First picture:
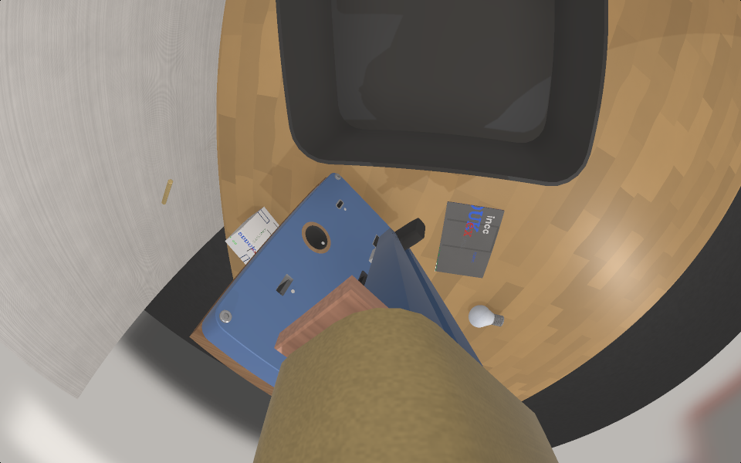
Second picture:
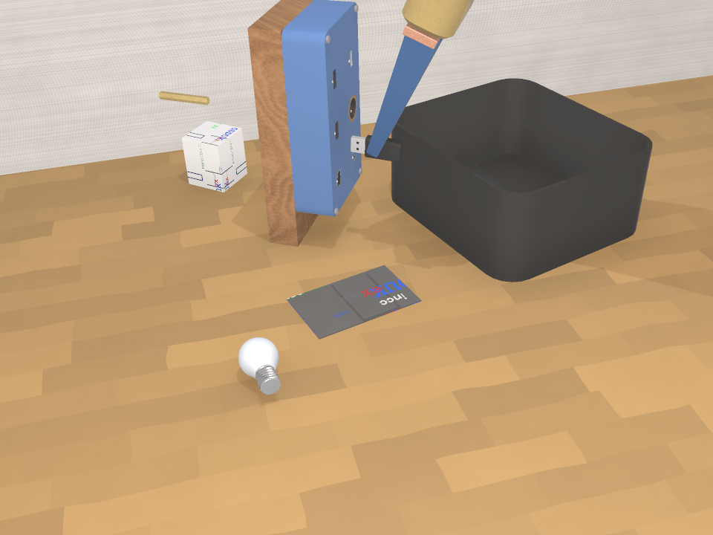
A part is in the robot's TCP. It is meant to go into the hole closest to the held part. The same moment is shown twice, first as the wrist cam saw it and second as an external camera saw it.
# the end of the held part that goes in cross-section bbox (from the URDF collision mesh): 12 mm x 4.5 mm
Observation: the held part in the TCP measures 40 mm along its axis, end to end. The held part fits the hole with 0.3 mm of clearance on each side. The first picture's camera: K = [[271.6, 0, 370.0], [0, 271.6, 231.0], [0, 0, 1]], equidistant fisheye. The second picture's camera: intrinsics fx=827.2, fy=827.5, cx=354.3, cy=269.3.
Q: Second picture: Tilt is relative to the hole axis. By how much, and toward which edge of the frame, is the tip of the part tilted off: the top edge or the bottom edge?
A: 2° toward the top edge

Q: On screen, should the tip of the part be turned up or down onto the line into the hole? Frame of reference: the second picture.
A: down

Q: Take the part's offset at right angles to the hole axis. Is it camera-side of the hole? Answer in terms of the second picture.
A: No.

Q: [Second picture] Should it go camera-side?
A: Yes.

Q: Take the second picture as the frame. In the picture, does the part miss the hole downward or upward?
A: It misses downward in the picture.

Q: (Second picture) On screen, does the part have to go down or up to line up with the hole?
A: Up

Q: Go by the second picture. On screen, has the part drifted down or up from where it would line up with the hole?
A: Down
